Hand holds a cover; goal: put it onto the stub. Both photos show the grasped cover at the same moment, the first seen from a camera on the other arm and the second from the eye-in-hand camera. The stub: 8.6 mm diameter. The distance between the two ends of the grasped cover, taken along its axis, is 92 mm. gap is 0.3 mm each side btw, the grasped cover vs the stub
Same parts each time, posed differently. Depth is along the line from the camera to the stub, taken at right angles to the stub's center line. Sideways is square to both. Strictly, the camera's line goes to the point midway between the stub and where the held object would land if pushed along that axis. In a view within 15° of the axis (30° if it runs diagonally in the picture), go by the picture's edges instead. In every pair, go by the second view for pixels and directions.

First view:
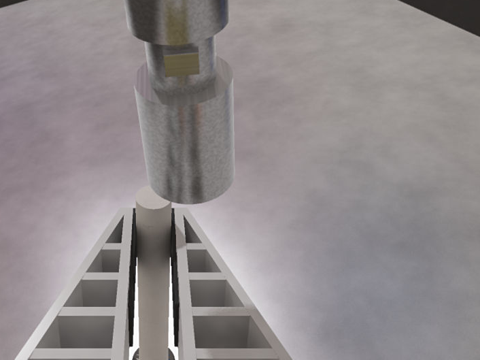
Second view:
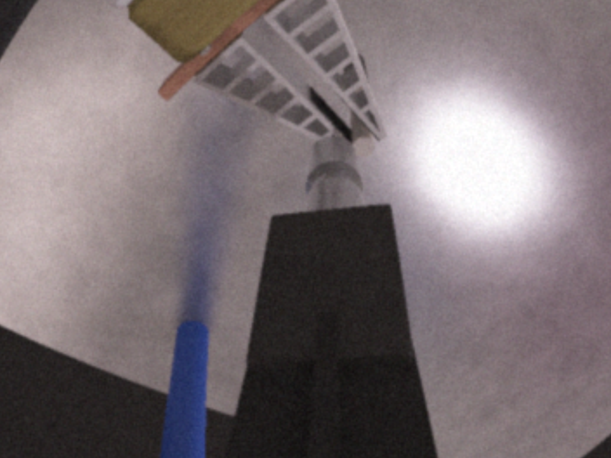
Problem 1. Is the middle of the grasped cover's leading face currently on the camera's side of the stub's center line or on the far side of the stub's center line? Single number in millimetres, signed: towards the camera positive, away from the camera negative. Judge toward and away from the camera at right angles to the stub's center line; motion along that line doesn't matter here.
3.3

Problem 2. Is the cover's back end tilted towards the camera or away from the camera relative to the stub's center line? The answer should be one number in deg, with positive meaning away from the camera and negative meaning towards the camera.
-7
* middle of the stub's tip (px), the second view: [363, 147]
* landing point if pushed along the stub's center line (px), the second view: [332, 141]
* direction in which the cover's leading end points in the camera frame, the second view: [-0.02, -0.55, 0.84]
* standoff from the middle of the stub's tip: 14.5 mm

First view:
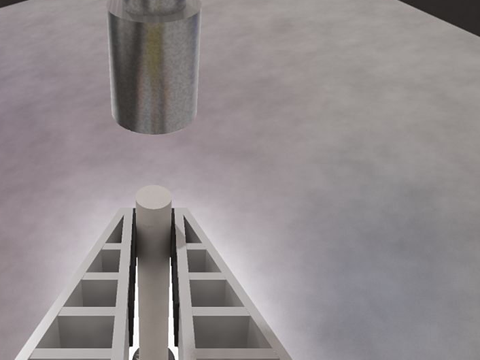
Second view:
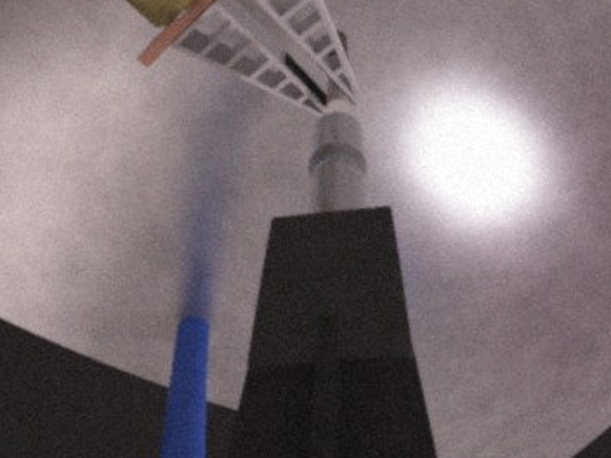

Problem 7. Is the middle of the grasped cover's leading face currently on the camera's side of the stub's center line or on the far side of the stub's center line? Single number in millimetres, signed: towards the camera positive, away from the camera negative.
0.1

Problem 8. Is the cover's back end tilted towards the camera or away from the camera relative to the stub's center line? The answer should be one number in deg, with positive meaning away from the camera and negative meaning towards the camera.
0
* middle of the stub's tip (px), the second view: [337, 109]
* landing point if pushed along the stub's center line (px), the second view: [337, 109]
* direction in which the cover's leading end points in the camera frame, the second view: [0.01, -0.64, 0.77]
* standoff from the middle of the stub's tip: 23.8 mm

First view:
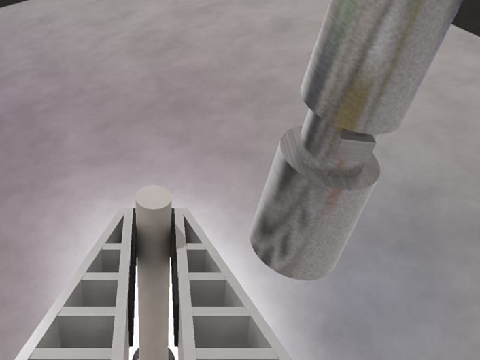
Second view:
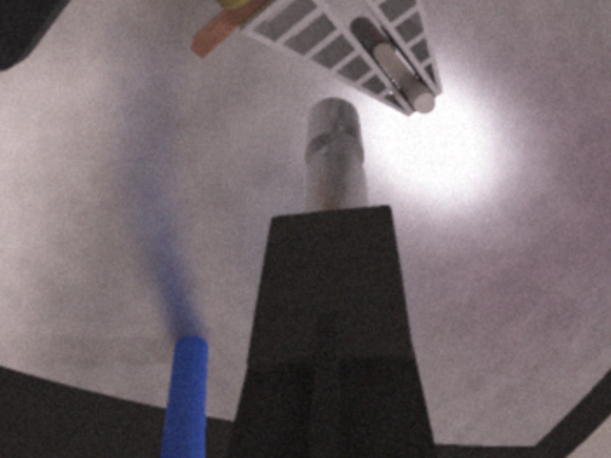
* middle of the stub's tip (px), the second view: [425, 104]
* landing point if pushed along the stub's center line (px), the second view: [332, 117]
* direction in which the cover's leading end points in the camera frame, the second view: [-0.01, -0.70, 0.72]
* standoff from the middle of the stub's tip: 2.8 mm

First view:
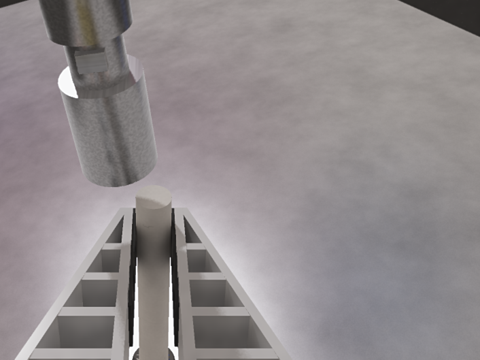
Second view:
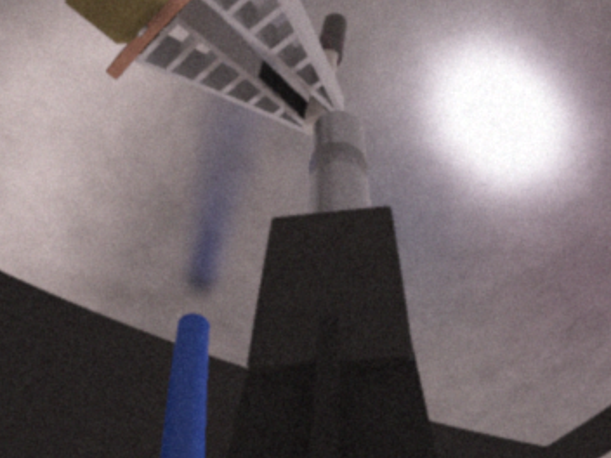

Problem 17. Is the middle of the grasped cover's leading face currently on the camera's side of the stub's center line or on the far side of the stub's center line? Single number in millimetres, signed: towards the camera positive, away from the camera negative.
3.0

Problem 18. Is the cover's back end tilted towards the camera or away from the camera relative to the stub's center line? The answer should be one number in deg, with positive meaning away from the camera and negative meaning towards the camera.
-8
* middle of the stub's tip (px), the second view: [315, 126]
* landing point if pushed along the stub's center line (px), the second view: [339, 122]
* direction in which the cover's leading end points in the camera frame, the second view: [0.01, -0.65, 0.76]
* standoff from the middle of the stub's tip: 7.3 mm

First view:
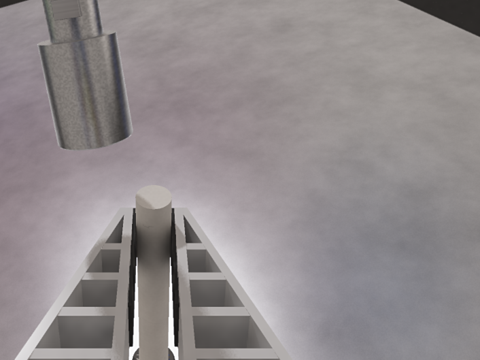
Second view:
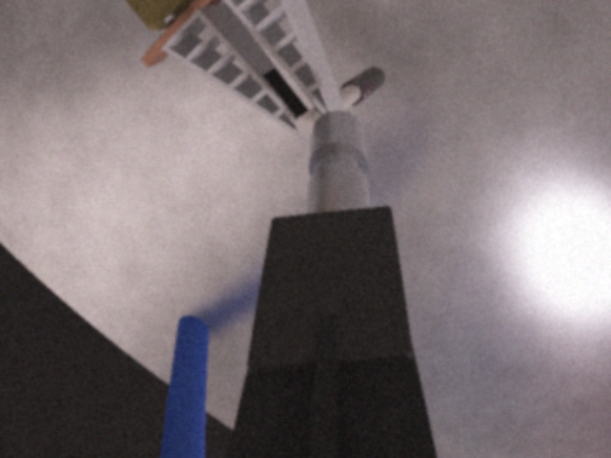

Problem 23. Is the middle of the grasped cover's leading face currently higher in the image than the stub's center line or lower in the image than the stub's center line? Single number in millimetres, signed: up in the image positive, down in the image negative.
1.6

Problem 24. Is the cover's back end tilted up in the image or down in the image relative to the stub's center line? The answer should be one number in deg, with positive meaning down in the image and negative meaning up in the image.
9
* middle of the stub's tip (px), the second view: [306, 125]
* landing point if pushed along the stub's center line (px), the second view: [346, 125]
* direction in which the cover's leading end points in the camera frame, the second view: [0.01, -0.65, 0.76]
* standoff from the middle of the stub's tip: 11.0 mm
